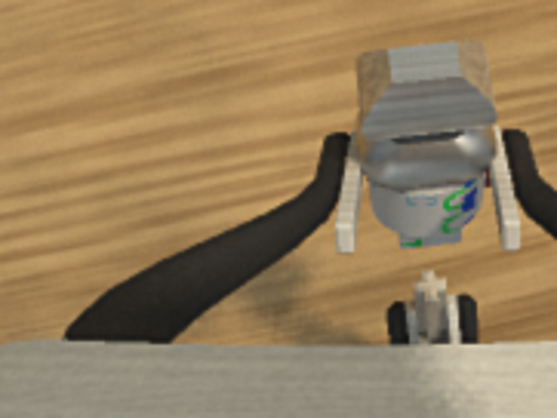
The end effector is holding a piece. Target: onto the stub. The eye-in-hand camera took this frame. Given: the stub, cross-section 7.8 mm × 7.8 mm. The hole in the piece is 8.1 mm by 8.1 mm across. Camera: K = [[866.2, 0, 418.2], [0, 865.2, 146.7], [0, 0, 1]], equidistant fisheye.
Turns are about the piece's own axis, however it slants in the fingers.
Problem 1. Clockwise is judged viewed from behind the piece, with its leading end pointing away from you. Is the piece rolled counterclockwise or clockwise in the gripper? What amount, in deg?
Counterclockwise, 6 degrees

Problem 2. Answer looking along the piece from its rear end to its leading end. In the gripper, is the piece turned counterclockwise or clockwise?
Counterclockwise
